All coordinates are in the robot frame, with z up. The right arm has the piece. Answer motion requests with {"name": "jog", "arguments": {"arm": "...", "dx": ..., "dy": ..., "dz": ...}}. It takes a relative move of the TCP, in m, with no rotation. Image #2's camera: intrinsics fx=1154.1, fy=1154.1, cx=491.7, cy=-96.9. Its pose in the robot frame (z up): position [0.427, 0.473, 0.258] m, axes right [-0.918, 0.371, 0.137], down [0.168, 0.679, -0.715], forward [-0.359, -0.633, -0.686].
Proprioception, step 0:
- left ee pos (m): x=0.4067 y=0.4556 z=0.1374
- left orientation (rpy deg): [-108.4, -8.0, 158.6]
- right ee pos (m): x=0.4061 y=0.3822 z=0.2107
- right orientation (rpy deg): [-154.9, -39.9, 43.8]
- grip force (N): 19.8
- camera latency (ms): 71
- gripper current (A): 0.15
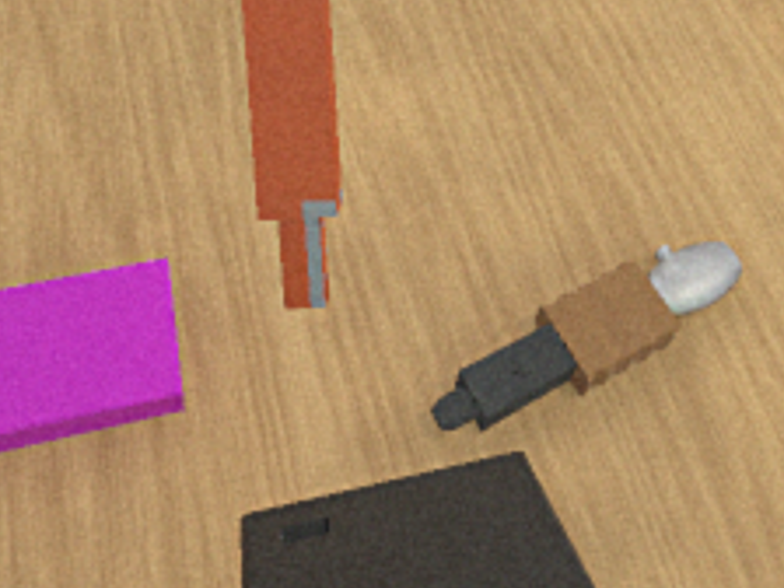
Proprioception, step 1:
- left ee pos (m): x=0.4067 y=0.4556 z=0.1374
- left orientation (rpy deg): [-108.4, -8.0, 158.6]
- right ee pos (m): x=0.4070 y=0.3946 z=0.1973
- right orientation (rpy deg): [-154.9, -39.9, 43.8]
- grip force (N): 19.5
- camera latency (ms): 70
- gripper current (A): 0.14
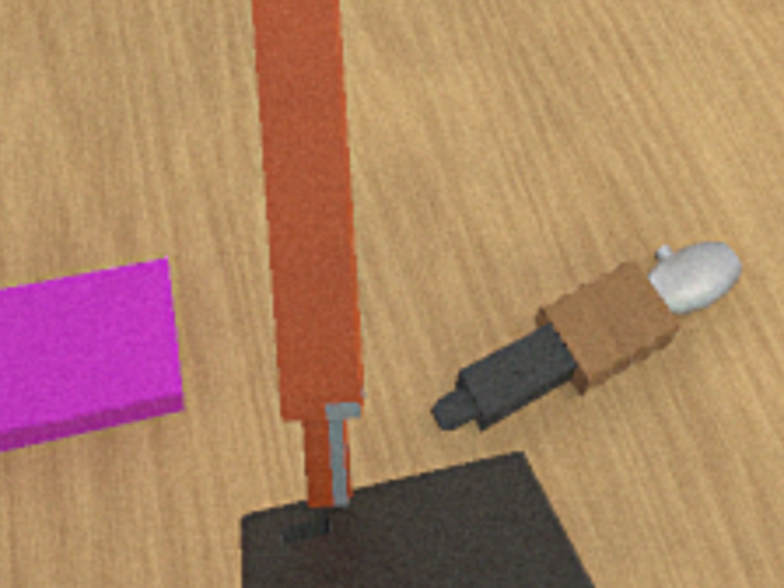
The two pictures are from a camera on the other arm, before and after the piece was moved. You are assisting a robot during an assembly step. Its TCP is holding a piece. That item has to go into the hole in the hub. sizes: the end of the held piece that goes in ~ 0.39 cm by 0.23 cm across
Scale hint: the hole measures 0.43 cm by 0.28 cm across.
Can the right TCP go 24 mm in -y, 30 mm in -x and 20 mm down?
{"name": "jog", "arguments": {"arm": "right", "dx": -0.0300, "dy": -0.0240, "dz": -0.0200}}
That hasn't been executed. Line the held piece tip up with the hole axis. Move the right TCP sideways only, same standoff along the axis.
{"name": "jog", "arguments": {"arm": "right", "dx": 0.0029, "dy": 0.0017, "dz": 0.0018}}
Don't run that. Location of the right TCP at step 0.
x=0.4061 y=0.3822 z=0.2107
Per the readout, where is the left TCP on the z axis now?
0.1374 m
